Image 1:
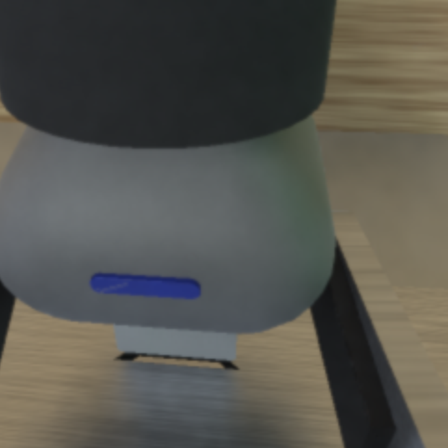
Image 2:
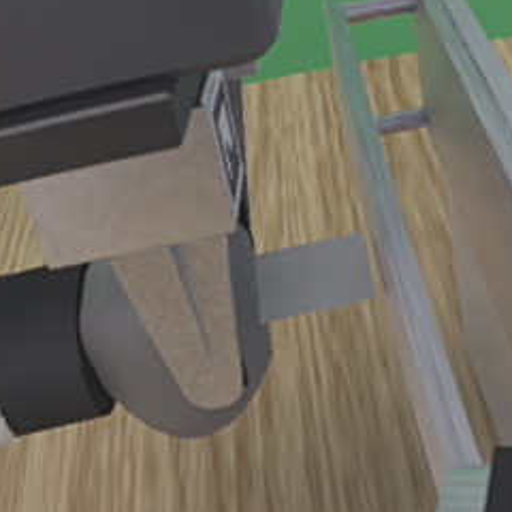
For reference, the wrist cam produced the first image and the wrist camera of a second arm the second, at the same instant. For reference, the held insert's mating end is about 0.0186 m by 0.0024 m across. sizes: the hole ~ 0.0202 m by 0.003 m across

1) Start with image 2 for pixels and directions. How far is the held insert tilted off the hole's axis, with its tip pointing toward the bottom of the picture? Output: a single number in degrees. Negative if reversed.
0.0
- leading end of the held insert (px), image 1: (176,349)
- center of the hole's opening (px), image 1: (176,355)
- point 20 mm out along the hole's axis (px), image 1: (170,274)
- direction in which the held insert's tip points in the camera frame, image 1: [0.06, 0.82, 0.57]
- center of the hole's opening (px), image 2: (379,265)
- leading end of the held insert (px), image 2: (370,267)
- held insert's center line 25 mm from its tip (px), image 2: (230,299)
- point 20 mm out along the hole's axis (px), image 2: (267,291)
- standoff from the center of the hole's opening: 1.7 mm
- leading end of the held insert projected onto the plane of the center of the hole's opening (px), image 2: (379,265)
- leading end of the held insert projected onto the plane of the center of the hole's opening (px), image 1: (177,355)
